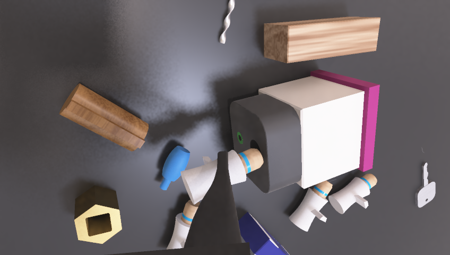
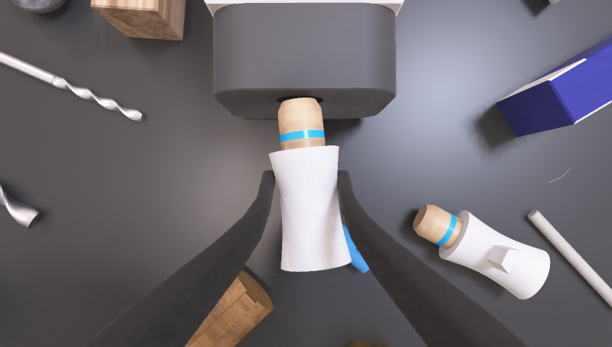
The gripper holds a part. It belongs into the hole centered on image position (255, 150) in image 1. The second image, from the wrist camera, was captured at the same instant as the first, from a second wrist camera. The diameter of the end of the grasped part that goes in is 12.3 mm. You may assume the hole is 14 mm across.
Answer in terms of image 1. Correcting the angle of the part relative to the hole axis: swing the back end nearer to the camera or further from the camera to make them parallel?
nearer
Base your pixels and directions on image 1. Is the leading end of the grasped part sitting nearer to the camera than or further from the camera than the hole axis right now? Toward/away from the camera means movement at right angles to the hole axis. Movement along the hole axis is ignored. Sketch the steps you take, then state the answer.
Image 1: tip at [259, 156], hole at [255, 150]
Image 2: tip at [298, 101], hole at [299, 100]
Let g be the gap along the axis, d the offset away from image 1's camera, and s the offset downward in image 1
s ≈ 3.9 mm
In image 1 it looks -0.9 mm out along the axis: 0.92 g + 0.39 d = -0.9
In image 2 it looks -0.4 mm across the axis (right is positive): 0.54 d + 0.84 s = -0.4
Solving: g = 1.9 mm, d = -6.8 mm
So: nearer
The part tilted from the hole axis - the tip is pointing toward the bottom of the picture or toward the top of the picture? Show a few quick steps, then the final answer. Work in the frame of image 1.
Tip at [259, 156]
30 mm back along its center line: [212, 176]
If it were straight, that would be at [211, 172]
The difference has a component of 4.9 px toward the bottom of the picture
At about 1.82 px/mm, that's 4.9 / 1.82 = 2.7 mm
Its back end leans asin(2.7 / 30) = 5° that way, so its tip points toward the top of the picture
So: up
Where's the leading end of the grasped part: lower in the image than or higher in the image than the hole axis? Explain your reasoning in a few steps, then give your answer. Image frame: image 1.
Tip at [259, 156], hole at [255, 150]
Gap along the axis ≈ 1.9 mm
Pushed straight in, it lands at [261, 155]
Its miss has a component of 6.6 px toward the bottom of the picture
Scale that way ≈ 1.69 px/mm
Offset = 6.6 / 1.69 = 3.9 mm
So: lower
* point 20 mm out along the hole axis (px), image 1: [225, 160]
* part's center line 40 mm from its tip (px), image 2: [314, 245]
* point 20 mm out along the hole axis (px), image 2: [299, 167]
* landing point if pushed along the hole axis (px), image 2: [298, 94]
